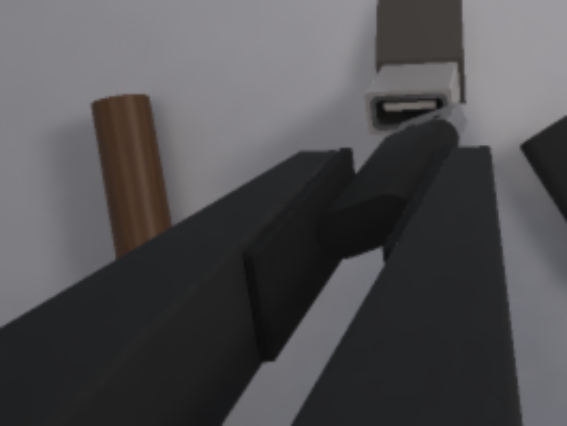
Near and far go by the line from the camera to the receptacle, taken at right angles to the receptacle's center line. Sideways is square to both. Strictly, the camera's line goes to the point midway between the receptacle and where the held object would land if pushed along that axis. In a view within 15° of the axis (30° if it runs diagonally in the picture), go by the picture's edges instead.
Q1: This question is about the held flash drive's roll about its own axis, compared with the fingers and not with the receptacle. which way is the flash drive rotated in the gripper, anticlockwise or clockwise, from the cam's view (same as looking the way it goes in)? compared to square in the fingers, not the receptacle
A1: anticlockwise
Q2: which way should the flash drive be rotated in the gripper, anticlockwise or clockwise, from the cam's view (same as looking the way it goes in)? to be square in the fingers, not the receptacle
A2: clockwise
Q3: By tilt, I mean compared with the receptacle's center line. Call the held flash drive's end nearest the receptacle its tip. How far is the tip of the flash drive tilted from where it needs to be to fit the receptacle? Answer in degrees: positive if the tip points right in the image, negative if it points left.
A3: +6°
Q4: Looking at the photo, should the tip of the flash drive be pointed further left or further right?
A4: It should be pointed further left.
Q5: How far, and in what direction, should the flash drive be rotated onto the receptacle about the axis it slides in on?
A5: 20 degrees clockwise
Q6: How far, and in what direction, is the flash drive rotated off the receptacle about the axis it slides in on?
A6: 20 degrees counterclockwise
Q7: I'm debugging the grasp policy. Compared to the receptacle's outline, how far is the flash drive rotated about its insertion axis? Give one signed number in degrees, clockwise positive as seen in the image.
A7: -20°
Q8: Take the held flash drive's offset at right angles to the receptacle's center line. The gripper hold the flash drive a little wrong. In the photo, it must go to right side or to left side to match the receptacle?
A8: Left side
